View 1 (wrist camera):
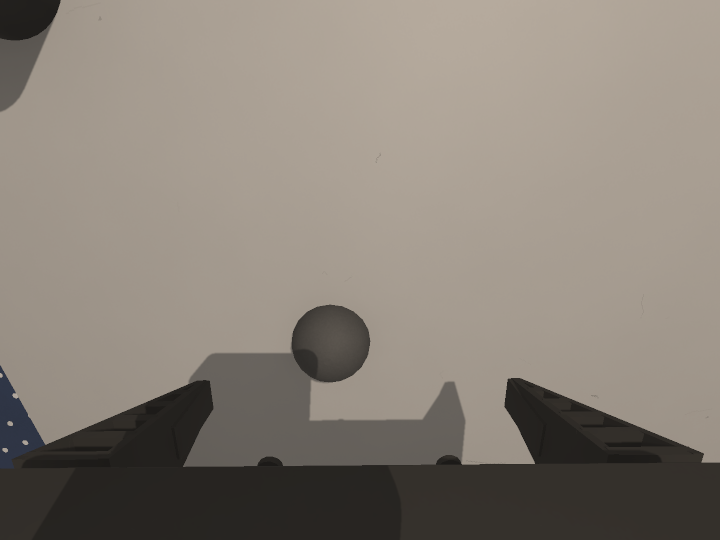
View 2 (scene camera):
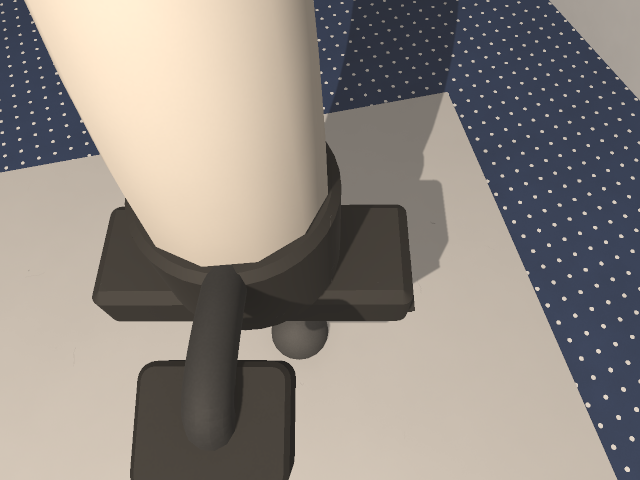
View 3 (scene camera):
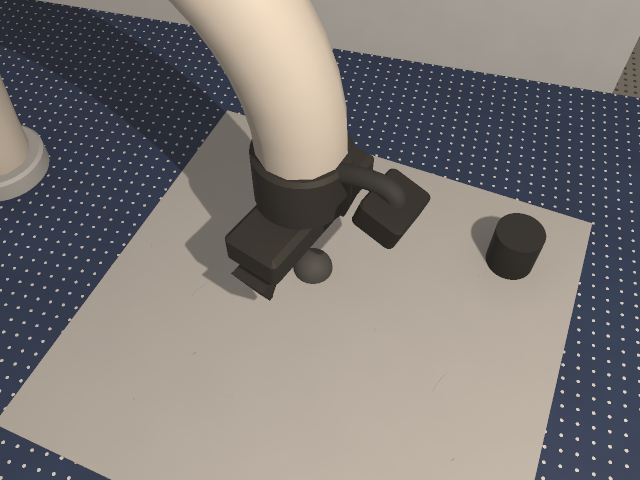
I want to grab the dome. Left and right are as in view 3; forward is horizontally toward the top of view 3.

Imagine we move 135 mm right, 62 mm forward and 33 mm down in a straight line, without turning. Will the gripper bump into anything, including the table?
No.
